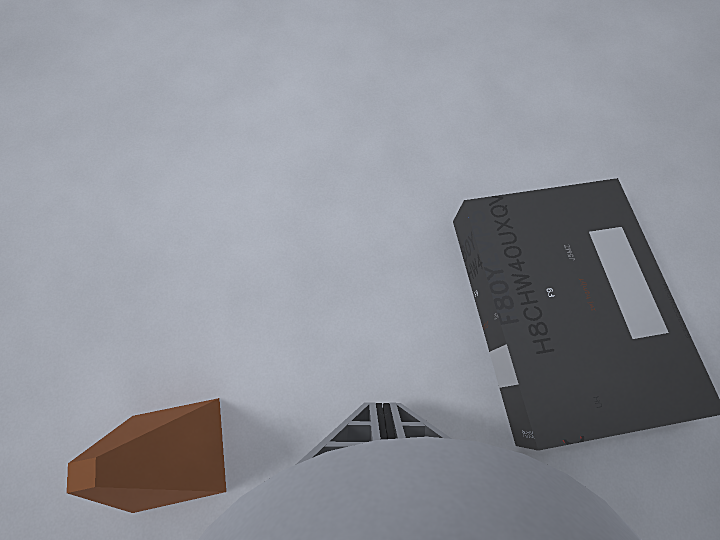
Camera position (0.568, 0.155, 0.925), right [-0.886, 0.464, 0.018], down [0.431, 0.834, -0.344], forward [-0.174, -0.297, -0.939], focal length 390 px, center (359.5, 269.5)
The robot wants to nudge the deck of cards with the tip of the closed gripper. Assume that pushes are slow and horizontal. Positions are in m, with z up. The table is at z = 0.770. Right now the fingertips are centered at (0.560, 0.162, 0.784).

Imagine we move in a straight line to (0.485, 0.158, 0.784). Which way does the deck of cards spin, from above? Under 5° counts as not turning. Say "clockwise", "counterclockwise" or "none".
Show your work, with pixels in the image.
The push goes from (382, 419) to (551, 312).
In the image, it goes mostly right.
The center of mass is at (569, 303). Projected to the push's height, it's at (576, 300).
The push's line passes through the center of mass.
Pushing right, through the center of mass, slides it with almost no turn.
Answer: none

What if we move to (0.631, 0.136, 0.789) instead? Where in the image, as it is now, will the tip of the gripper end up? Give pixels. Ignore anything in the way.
(145, 453)
